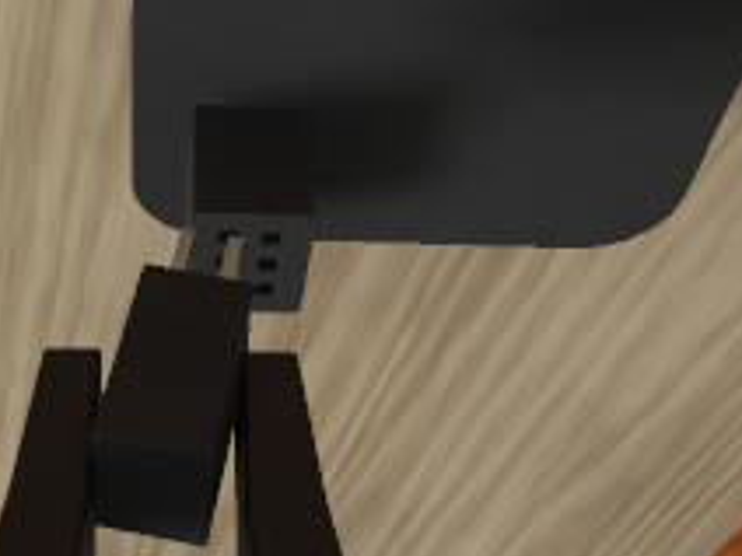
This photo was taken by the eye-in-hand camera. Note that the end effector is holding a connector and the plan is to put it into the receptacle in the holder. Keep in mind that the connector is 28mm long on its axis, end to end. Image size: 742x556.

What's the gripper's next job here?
Tilt the connector's tail end 11° to the right and 4° away from the viewer, pivoting on its leading end. Move the connector 4.2 mm to the right and 14.5 mm away from the viewer. Then push it straight in.

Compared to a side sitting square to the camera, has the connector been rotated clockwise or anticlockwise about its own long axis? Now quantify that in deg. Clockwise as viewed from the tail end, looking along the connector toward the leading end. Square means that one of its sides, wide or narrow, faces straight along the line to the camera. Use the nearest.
Anticlockwise, 7°
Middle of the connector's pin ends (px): [210, 269]
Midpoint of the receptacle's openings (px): [248, 265]
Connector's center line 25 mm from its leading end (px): [158, 465]
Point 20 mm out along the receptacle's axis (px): [251, 409]
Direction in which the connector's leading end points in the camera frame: [0.20, -0.71, 0.67]
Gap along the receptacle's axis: 11.3 mm
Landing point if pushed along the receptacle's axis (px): [210, 188]
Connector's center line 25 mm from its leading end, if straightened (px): [211, 478]
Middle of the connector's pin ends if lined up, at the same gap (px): [249, 343]
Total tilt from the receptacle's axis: 12°
